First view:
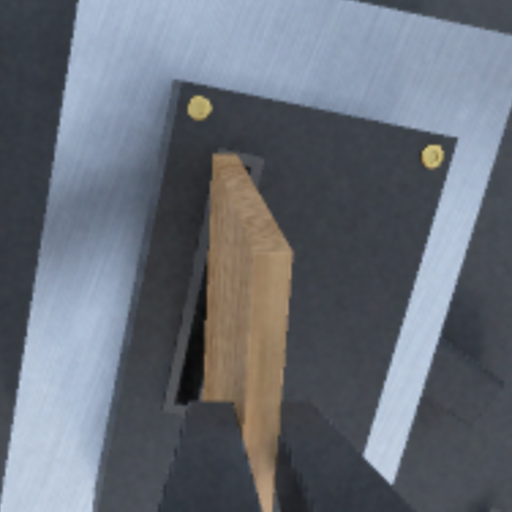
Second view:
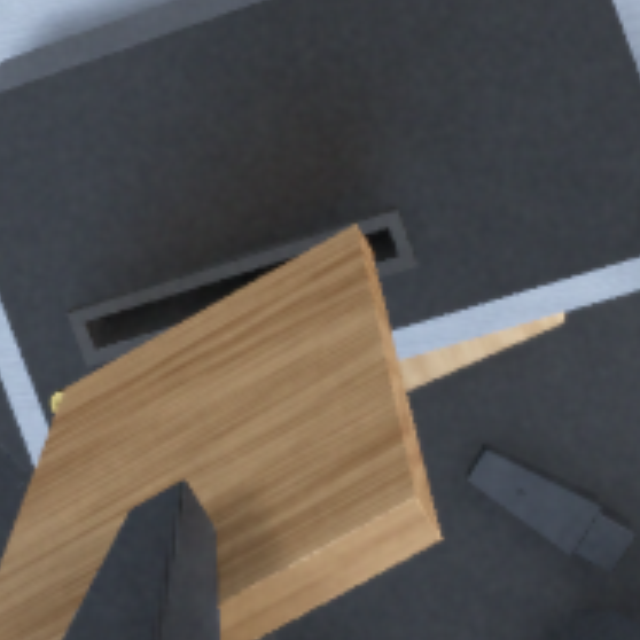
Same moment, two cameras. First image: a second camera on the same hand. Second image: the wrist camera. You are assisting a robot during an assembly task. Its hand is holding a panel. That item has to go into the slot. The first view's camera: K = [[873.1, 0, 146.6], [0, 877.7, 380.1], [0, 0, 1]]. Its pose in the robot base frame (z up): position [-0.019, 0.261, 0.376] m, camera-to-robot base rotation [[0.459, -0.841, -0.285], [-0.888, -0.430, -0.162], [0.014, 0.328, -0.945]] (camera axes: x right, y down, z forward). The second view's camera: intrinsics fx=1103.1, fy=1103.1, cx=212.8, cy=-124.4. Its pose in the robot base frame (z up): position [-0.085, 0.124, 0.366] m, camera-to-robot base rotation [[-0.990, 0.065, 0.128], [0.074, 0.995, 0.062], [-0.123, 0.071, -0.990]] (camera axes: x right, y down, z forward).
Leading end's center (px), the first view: (218, 288)
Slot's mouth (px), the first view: (211, 290)
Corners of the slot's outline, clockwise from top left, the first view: (227, 162), (251, 166), (196, 407), (174, 403)
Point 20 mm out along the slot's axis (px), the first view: (218, 310)
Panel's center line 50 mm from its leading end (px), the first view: (238, 366)
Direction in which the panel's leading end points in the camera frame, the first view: [0.00, -0.40, 0.92]
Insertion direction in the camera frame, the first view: [-0.01, -0.33, 0.94]
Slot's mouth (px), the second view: (238, 290)
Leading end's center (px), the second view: (216, 319)
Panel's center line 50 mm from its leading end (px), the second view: (199, 473)
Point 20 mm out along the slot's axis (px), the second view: (227, 339)
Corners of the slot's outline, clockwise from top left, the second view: (84, 322), (388, 228), (399, 256), (95, 350)
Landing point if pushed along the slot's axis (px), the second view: (223, 293)
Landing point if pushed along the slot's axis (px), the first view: (215, 278)
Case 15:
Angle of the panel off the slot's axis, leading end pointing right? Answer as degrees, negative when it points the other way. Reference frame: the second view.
-4
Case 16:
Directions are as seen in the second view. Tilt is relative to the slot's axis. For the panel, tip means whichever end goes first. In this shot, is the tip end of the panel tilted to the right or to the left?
It's tilted to the left.
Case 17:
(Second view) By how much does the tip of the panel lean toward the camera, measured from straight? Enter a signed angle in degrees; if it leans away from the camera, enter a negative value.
-3°
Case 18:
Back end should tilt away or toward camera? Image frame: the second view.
away
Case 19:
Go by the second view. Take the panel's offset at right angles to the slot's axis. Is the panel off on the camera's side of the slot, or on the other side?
the other side
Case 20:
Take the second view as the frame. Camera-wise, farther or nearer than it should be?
Farther
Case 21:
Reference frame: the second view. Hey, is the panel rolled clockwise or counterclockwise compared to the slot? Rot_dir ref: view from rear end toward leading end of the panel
Counterclockwise
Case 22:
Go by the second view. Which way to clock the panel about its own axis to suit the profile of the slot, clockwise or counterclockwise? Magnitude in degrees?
Clockwise, 10°
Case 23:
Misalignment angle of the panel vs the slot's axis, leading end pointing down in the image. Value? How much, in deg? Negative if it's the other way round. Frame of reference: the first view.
-4
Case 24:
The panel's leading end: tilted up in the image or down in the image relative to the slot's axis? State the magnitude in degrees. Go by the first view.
Up, 4°
